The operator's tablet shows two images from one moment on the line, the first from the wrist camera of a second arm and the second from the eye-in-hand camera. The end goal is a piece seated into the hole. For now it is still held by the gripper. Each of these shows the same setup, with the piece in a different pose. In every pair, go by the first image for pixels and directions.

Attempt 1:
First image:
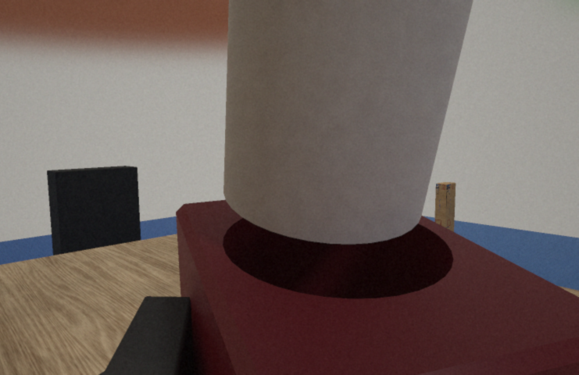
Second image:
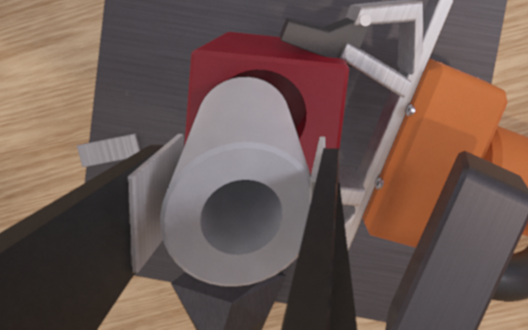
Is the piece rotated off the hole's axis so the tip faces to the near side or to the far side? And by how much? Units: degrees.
far side, 6 deg
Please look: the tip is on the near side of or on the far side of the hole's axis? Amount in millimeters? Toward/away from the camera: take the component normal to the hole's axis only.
far side, 3.7 mm
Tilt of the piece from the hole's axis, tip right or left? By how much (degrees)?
left, 4 deg
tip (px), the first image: (319, 193)
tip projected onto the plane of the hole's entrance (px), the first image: (318, 229)

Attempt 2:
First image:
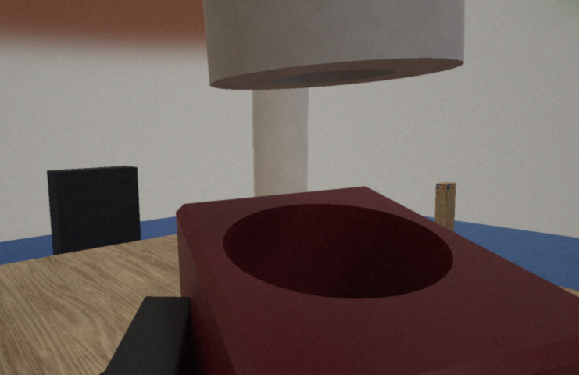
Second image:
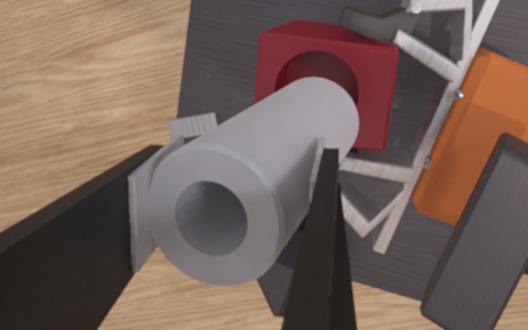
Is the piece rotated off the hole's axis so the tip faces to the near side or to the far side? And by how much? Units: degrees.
near side, 8 deg
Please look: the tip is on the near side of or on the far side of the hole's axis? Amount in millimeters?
near side, 5.1 mm
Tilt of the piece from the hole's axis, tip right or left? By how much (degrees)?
right, 5 deg
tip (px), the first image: (329, 77)
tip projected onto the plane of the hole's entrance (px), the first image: (321, 252)

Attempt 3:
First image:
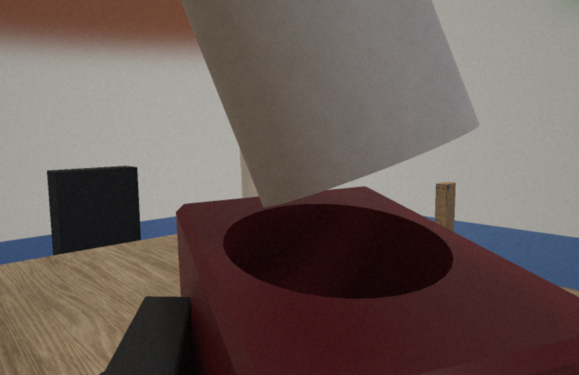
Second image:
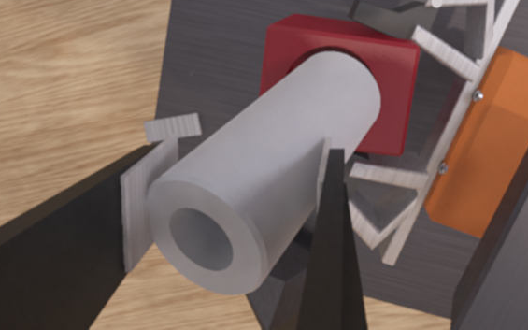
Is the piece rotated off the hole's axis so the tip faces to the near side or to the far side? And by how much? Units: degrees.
near side, 10 deg
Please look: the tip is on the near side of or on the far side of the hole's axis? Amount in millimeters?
near side, 1.2 mm
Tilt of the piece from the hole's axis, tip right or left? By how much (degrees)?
right, 24 deg
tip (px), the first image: (363, 166)
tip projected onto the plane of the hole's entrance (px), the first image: (357, 245)

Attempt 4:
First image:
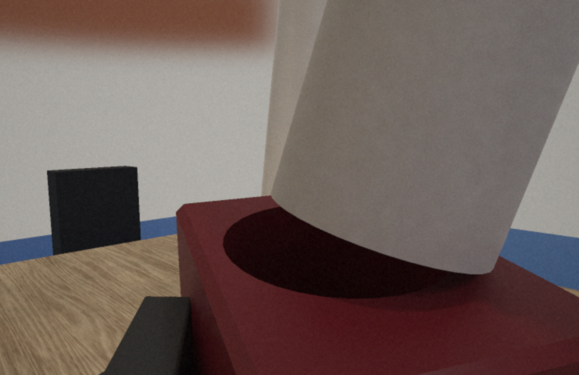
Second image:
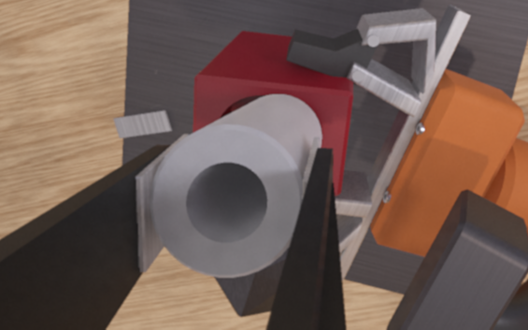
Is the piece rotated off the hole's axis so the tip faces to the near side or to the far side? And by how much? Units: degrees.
near side, 9 deg
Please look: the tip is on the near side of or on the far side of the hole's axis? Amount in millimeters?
near side, 3.3 mm
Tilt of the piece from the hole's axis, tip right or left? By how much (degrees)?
left, 14 deg
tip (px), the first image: (375, 223)
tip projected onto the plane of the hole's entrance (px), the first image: (372, 252)
